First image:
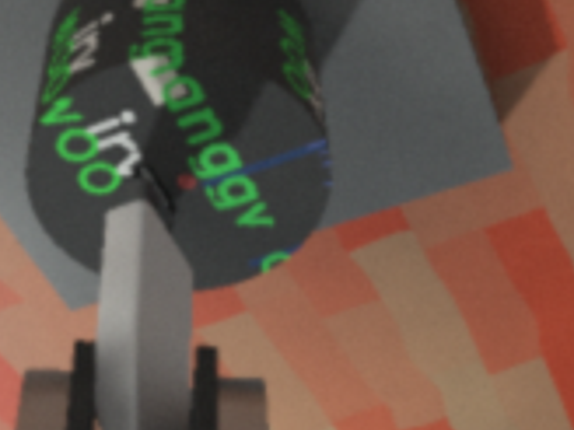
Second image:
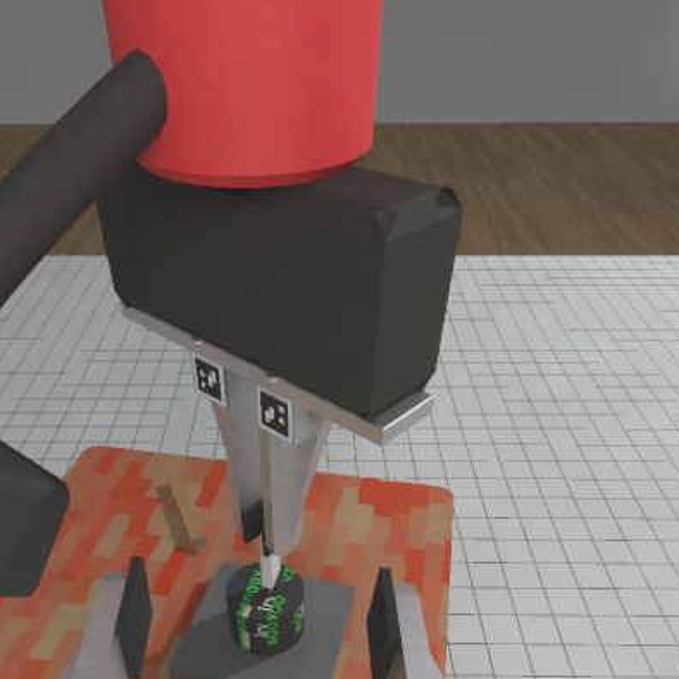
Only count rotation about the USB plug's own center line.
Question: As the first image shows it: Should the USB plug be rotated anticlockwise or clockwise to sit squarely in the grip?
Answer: Clockwise

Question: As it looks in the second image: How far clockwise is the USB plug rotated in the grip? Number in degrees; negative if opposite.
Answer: -28
